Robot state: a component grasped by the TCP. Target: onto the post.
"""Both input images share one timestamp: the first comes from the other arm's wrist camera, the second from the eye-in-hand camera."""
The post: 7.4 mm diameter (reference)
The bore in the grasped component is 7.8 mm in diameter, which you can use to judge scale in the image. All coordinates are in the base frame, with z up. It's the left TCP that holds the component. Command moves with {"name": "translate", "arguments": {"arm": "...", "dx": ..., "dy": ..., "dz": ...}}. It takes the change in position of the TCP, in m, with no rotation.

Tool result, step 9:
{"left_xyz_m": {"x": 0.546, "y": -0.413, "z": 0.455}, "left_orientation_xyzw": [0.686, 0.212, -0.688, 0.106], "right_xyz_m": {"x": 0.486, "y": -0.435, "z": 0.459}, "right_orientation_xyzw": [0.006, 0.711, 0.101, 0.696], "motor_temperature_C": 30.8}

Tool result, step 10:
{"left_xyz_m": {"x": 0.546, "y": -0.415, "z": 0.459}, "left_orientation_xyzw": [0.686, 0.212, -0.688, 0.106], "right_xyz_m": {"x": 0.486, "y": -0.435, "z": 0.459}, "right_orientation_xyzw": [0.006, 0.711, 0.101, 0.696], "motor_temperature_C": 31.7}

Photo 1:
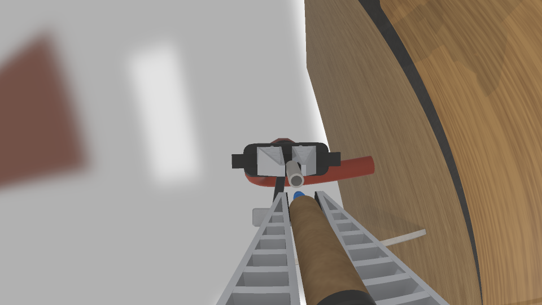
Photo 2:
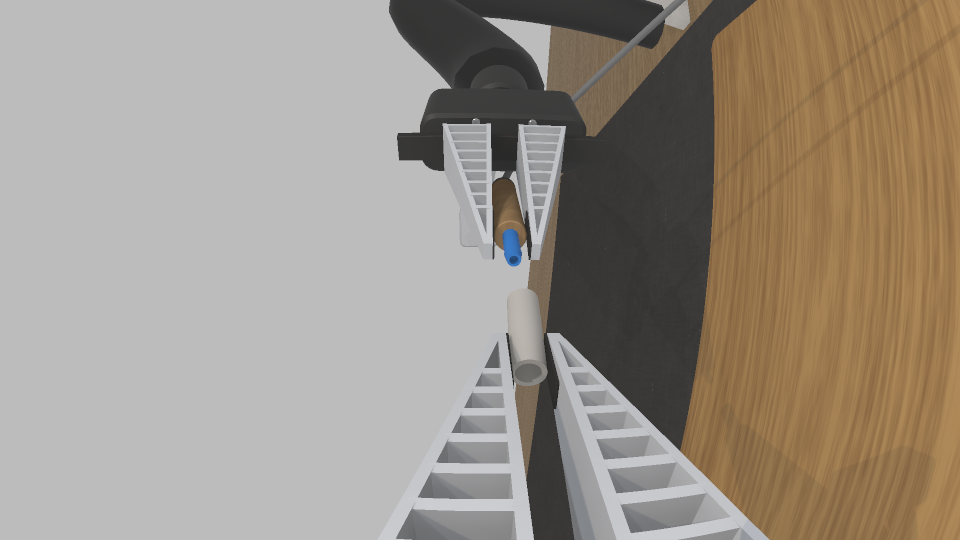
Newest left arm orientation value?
[0.686, 0.212, -0.688, 0.106]
